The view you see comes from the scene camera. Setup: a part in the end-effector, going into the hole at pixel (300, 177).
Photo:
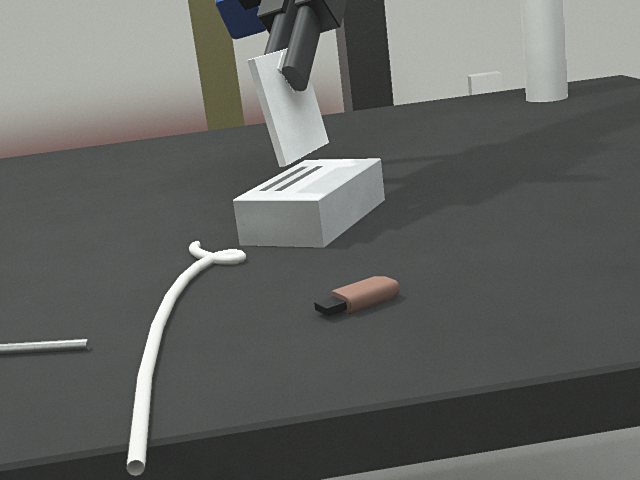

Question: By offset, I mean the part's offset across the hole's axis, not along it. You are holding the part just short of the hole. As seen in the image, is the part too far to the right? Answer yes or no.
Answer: Yes

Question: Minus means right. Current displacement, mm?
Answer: -5.6 mm

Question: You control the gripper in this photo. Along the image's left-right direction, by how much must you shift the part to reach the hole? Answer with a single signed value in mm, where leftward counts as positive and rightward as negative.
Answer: +5.6 mm

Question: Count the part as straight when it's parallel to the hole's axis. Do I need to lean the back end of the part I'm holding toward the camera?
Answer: Yes.

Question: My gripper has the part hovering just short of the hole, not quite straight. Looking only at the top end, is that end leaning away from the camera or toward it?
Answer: Away from the camera.

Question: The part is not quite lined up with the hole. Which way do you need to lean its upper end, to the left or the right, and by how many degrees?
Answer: To the right, 9°

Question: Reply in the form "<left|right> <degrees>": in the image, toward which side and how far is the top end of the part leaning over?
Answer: left 9

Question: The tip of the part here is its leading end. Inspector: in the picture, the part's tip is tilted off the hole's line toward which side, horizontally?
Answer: Right
